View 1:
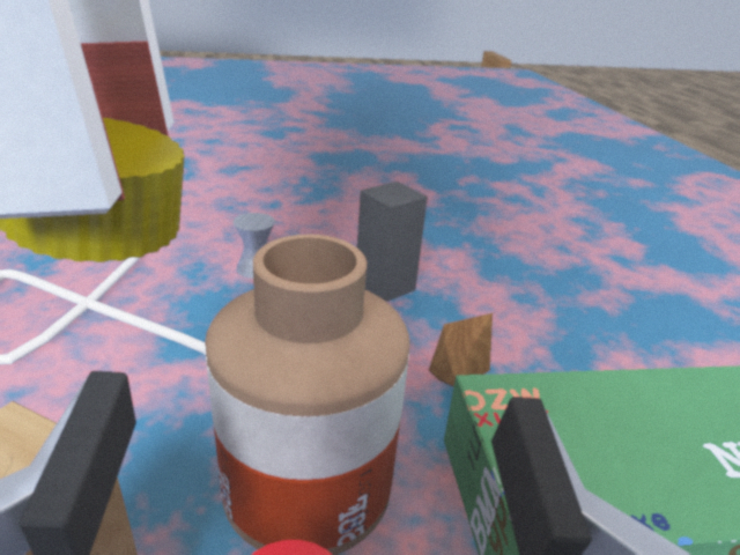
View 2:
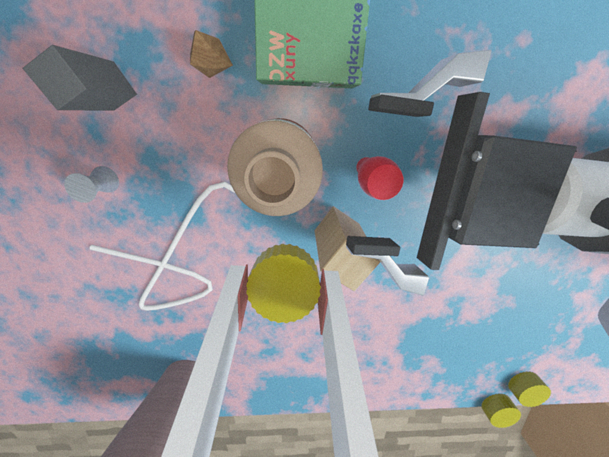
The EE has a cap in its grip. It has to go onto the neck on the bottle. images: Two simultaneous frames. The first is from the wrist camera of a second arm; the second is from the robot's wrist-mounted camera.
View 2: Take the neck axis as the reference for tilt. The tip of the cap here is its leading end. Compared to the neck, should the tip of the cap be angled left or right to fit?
Left.
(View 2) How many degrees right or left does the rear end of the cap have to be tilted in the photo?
2° right.
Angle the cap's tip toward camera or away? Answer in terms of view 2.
toward
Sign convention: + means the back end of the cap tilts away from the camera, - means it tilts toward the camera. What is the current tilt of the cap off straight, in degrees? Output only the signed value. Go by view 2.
-9
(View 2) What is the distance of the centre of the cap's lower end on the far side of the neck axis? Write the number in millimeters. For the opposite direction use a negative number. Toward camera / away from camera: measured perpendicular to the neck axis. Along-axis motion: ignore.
42.2
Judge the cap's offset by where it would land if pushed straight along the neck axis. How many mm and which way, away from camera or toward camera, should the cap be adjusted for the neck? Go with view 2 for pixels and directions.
42.2 mm toward the camera.
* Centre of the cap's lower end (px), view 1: (94, 221)
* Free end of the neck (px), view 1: (310, 259)
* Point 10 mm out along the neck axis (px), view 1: (310, 220)
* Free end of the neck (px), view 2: (271, 180)
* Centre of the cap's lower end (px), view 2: (285, 275)
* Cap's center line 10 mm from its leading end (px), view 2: (284, 283)
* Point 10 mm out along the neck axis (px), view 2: (269, 185)
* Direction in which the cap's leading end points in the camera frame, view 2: [-0.02, -0.22, 0.97]
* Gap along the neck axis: 13.2 mm
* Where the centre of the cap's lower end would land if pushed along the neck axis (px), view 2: (286, 261)
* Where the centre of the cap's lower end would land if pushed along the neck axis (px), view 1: (106, 277)
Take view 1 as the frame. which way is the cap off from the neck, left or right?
left
